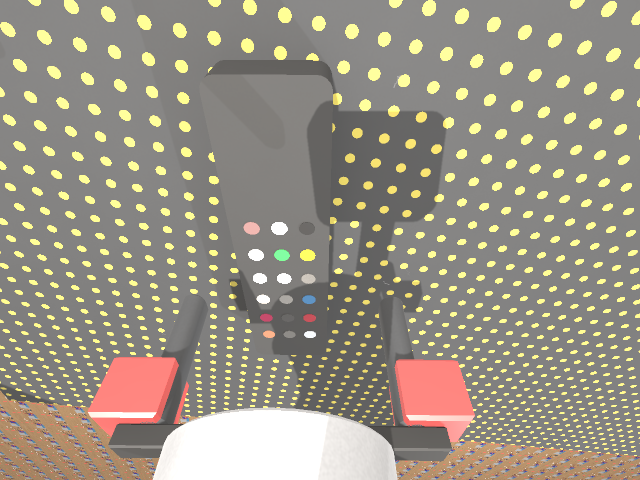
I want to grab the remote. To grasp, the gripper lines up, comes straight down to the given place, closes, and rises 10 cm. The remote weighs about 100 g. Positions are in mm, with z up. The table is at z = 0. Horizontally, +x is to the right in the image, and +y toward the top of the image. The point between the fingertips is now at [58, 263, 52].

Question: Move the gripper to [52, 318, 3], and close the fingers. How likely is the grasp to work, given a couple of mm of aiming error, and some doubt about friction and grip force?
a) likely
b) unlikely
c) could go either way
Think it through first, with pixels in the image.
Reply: Open fingertips: [194, 107] and [363, 108]
Their height above the table: 3 mm
Way in: clear.
The fingers overlap it by 15 mm from their tips.
Width at the pads: 42 mm
Once gripped, the pads press on it head-on.
Weight: about 100 g
Center of mass: [284, 248], 67 mm horizontally from the middle of where it's gripped
The pads can hold that.
Answer: a

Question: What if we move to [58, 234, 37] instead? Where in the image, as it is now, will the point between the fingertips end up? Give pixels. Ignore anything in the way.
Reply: [298, 318]

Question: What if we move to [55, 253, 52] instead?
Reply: [286, 320]

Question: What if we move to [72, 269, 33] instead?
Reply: [328, 256]
